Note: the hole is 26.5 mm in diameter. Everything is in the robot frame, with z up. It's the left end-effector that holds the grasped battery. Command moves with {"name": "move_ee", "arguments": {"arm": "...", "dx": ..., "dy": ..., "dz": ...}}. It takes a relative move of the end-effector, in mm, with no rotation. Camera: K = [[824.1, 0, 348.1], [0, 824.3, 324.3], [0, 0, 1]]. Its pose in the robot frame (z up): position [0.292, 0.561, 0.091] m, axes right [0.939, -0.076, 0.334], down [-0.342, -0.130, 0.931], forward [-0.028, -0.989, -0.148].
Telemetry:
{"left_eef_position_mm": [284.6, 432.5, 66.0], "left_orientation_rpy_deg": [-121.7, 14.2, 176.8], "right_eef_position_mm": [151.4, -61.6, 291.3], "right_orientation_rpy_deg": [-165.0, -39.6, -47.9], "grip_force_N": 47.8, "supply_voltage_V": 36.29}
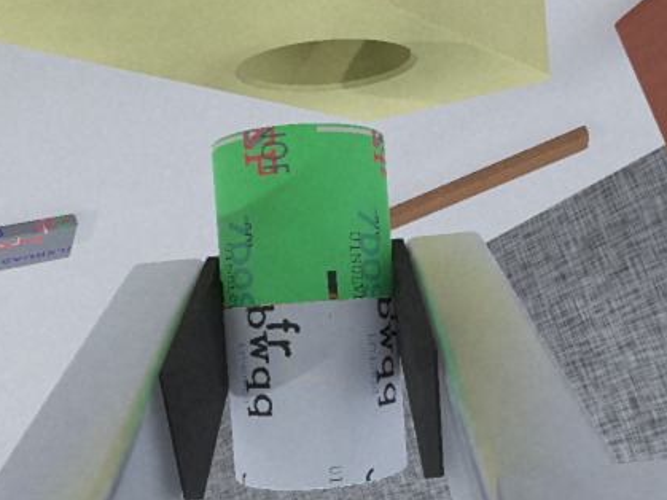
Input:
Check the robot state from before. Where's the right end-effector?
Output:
[151.4, -61.6, 291.3]

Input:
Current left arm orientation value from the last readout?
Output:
[-121.7, 14.2, 176.8]

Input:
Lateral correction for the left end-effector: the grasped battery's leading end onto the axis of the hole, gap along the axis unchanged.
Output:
{"name": "move_ee", "arguments": {"arm": "left", "dx": 5.0, "dy": -4.5, "dz": 0.6}}

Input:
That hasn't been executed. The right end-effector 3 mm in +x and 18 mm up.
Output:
{"name": "move_ee", "arguments": {"arm": "right", "dx": 3.0, "dy": 0.0, "dz": 18.0}}
